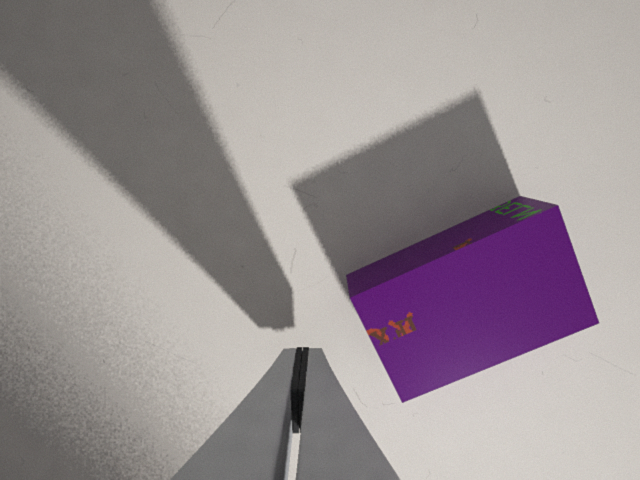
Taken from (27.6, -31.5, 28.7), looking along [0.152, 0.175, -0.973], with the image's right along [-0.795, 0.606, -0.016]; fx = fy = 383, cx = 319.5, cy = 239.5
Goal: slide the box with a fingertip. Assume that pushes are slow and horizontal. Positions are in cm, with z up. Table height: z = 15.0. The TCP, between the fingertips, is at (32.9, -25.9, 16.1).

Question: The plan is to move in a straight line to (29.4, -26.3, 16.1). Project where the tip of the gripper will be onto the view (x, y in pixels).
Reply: (375, 303)

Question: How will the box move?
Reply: It slides, and turns clockwise by about 15° (seen from above).
